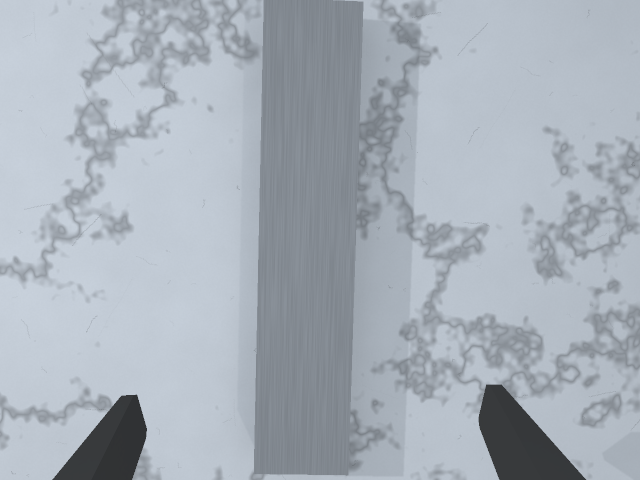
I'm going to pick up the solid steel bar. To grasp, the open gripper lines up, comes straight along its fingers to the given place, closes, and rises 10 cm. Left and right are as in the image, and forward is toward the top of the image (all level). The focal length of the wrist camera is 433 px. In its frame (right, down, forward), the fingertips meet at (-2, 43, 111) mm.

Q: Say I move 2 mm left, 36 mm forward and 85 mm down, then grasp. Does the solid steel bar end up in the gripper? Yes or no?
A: Yes

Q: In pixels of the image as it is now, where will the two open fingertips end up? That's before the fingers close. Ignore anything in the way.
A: (210, 247) and (405, 243)

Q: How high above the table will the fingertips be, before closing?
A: 9 mm
